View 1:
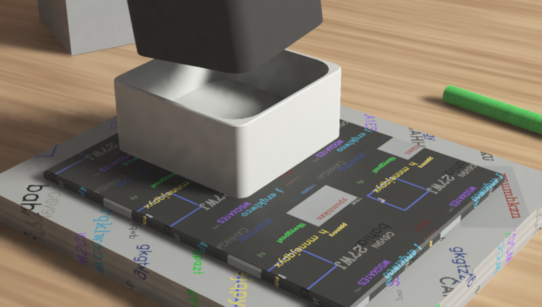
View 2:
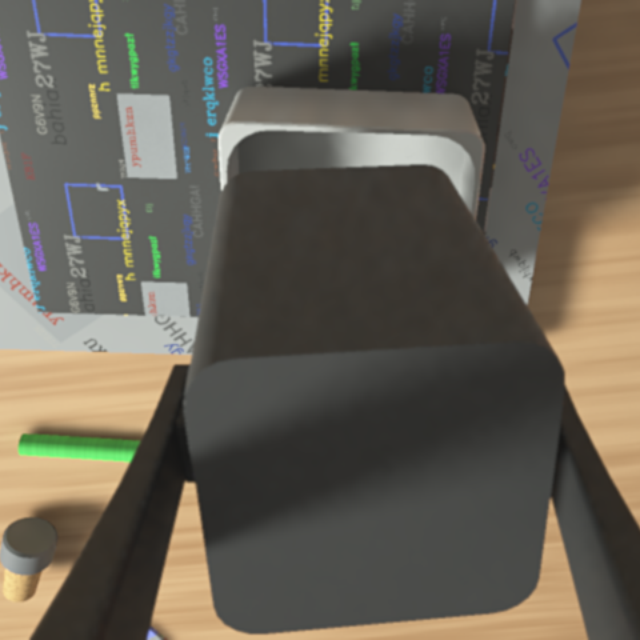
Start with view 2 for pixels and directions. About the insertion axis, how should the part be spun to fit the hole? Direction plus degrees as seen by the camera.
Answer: CW 3°
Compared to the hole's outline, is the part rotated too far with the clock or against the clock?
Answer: against
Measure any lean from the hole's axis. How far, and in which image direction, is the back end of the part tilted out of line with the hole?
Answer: 5° to the right
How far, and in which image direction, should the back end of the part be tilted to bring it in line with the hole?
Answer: 5° to the left
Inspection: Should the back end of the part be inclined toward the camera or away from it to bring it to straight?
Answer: The back end should be inclined 4° away from the camera.
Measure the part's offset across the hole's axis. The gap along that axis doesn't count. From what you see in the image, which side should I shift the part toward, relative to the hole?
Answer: The right
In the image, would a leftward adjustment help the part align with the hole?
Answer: No
